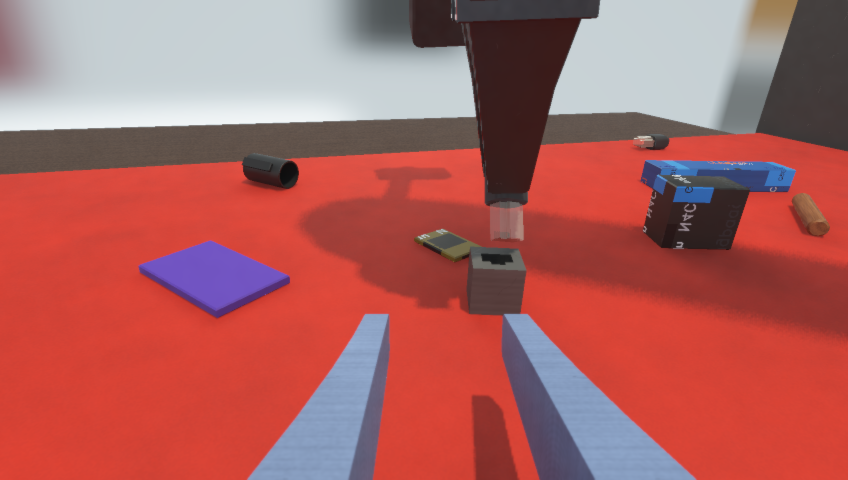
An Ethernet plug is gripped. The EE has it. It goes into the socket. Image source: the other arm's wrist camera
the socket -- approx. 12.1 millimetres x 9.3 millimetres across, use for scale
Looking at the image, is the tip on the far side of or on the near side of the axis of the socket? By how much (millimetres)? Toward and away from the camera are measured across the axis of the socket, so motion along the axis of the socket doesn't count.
8.1 mm to the far side

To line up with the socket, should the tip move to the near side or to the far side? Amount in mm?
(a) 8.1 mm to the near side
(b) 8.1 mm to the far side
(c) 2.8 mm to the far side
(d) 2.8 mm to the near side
a

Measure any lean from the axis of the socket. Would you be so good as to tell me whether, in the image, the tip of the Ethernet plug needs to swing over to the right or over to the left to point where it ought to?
It needs to swing 7.4° over to the left.

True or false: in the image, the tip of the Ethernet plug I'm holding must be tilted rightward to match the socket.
False

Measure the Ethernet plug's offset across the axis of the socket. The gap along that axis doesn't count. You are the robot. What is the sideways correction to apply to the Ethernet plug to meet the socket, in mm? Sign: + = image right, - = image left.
-3.1 mm

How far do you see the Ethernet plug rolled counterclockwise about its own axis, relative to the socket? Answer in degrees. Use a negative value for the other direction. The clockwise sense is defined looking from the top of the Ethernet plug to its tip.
28.1

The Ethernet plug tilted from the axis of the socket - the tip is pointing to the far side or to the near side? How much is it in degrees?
32.4° to the near side

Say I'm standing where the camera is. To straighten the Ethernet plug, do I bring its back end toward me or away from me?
Toward

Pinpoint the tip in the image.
[506, 240]

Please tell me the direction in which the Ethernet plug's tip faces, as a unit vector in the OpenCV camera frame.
[-0.01, 0.99, -0.15]

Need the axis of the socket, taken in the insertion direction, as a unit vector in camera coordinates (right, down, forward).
[-0.04, 0.91, 0.41]

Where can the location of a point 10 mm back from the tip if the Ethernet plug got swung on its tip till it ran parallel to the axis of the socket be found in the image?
[509, 217]

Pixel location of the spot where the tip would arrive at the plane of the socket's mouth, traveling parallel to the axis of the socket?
[505, 250]

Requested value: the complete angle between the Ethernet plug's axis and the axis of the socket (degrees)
33.1
